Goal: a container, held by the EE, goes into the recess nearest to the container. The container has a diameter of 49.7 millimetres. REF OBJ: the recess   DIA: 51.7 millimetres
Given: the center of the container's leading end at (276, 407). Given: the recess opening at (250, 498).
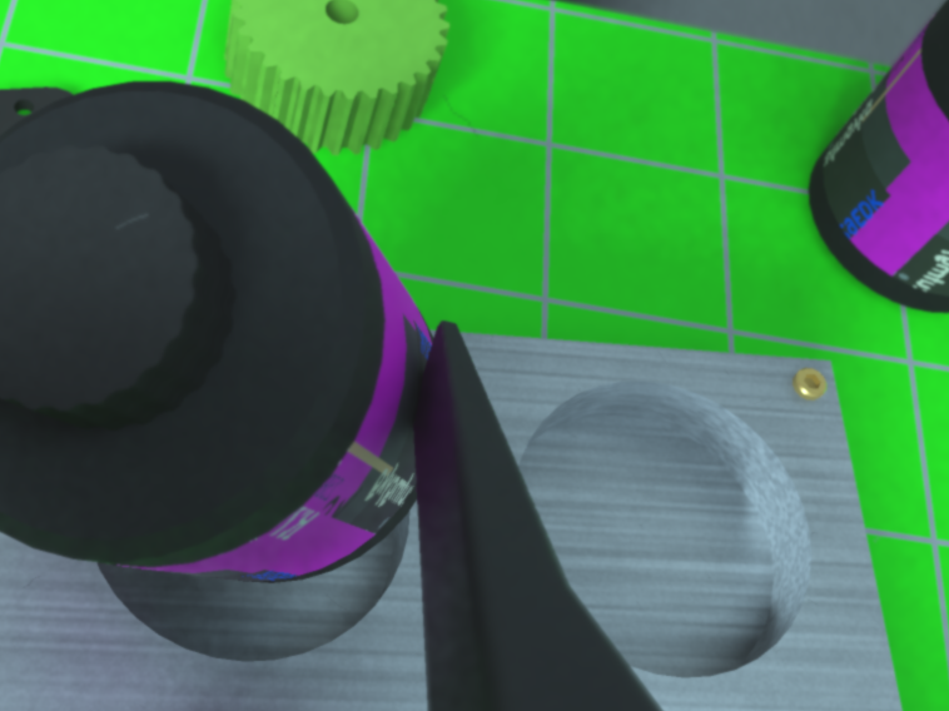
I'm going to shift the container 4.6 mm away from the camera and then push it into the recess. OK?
Not yet. That move goes the wrong way. Tilt the container's upper end 17 deg right and 20 deg away from the camera, pivoting on its bottom. Shift the container 4.6 mm towards the camera. Then guide it straight in.
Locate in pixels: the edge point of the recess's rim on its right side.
(406, 540)
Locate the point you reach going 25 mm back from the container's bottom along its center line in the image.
(225, 375)
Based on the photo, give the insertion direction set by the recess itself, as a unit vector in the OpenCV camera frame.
[-0.17, 0.48, 0.86]
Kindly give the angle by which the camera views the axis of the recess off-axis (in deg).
22
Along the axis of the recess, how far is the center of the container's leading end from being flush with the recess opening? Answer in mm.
24.9 mm
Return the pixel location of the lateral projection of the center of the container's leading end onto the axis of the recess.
(268, 435)
